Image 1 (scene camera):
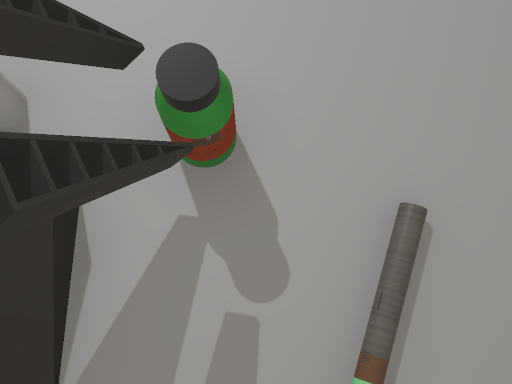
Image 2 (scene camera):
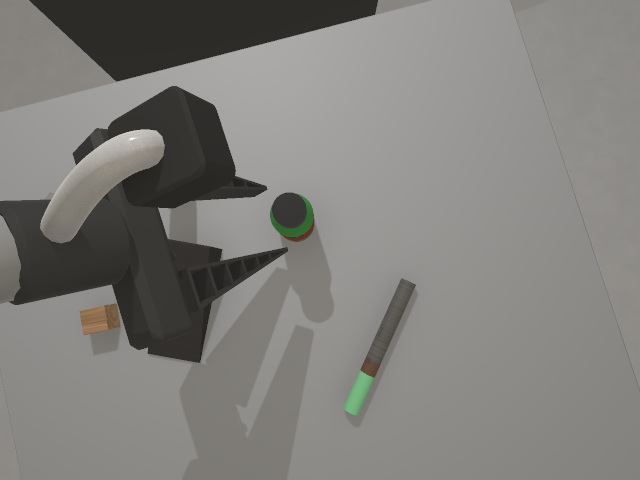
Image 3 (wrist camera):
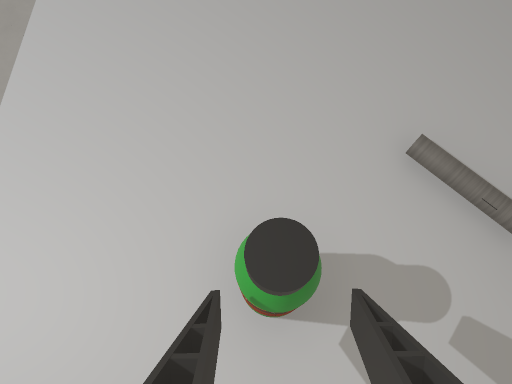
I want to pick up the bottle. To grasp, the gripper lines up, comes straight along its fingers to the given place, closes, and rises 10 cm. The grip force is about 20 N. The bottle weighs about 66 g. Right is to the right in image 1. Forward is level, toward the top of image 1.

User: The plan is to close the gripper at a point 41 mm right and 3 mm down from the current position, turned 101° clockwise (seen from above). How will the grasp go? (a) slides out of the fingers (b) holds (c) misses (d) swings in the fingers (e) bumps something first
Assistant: e
